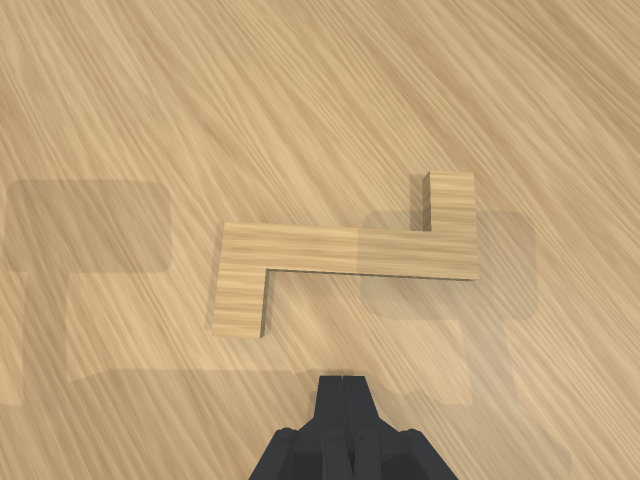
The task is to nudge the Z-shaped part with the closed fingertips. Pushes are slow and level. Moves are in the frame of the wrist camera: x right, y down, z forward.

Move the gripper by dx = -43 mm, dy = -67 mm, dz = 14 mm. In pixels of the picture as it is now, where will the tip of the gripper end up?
[250, 235]

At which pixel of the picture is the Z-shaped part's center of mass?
[348, 251]

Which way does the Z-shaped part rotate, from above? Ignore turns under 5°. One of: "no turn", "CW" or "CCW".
CW
